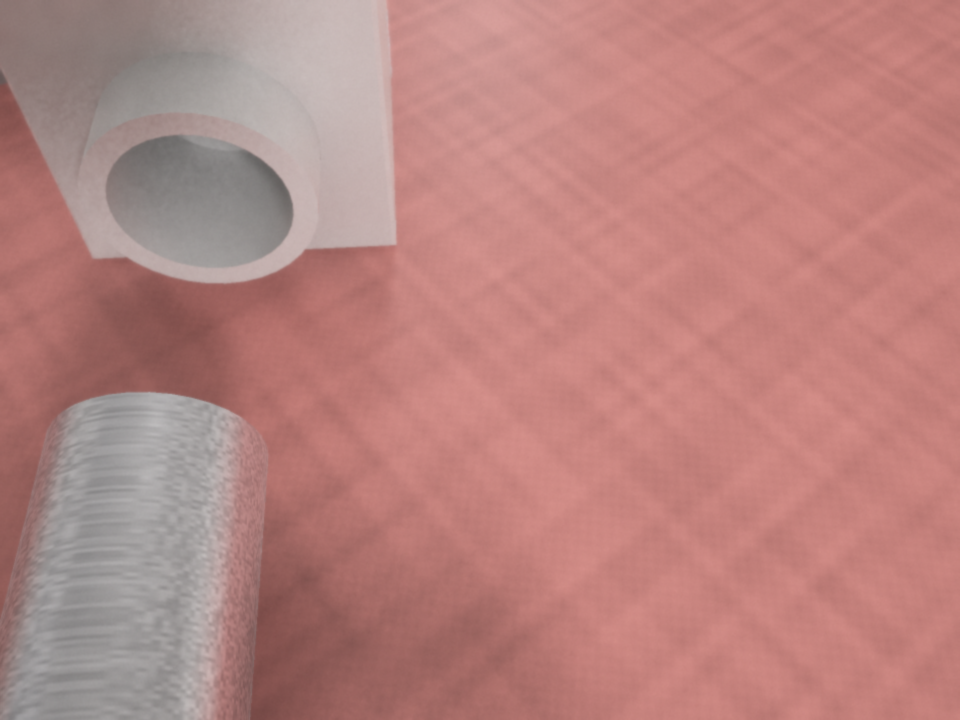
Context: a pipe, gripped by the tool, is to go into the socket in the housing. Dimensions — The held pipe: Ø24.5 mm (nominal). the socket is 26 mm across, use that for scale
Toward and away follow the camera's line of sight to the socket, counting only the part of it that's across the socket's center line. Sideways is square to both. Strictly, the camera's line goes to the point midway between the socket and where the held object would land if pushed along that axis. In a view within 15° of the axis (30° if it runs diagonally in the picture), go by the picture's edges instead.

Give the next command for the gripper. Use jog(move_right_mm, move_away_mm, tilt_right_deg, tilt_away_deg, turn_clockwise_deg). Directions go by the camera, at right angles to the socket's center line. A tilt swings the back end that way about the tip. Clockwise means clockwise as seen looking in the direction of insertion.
jog(0.4, -0.1, 0, 0, 0)
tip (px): [160, 452]
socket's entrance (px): [201, 206]
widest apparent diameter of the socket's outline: 190 px
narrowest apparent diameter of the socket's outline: 129 px
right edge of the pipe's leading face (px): [266, 463]
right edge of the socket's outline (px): [292, 224]
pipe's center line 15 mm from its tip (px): [141, 573]
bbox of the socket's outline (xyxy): [105, 135, 293, 267]
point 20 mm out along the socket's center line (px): [185, 313]
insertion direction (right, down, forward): [-0.08, -0.80, 0.59]
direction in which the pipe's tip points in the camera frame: [-0.08, -0.80, 0.59]
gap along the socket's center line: 41.0 mm
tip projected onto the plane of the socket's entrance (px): [198, 206]
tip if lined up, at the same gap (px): [164, 451]
